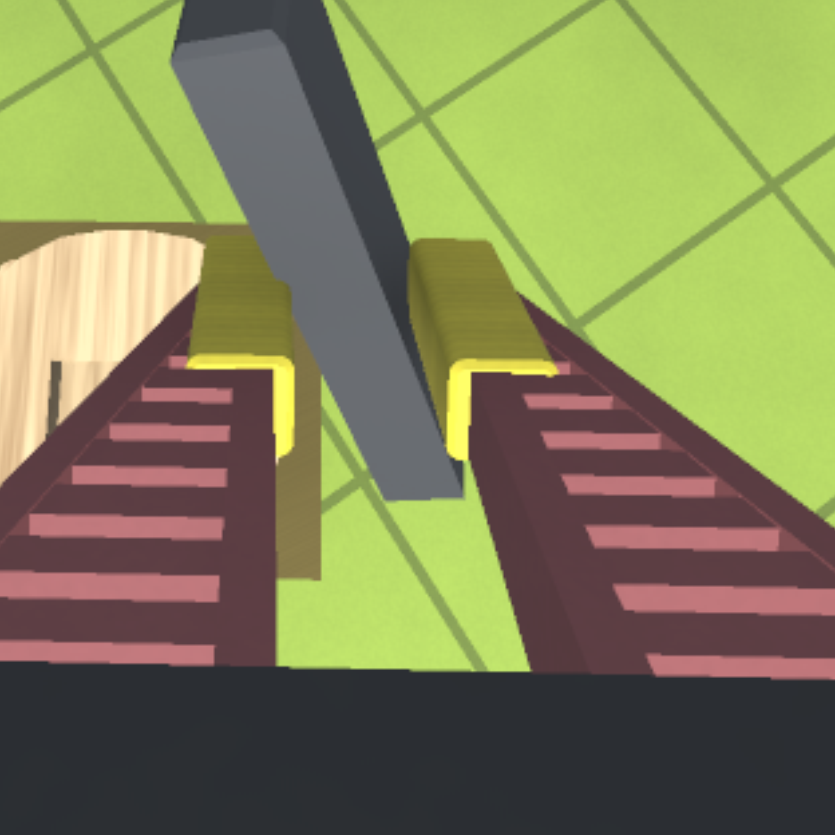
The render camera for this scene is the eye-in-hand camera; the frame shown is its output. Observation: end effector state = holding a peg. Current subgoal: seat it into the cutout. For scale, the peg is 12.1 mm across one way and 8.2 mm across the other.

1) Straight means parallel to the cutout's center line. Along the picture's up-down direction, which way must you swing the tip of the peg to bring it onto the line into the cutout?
Upward
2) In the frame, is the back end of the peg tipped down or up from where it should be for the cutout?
up
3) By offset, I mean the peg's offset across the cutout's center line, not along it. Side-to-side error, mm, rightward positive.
38.5 mm
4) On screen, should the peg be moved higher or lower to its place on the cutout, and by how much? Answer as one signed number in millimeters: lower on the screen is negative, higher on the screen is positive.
+2.6 mm
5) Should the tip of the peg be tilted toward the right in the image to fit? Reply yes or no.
no
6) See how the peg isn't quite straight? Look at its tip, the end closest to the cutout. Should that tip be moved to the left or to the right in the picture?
Left
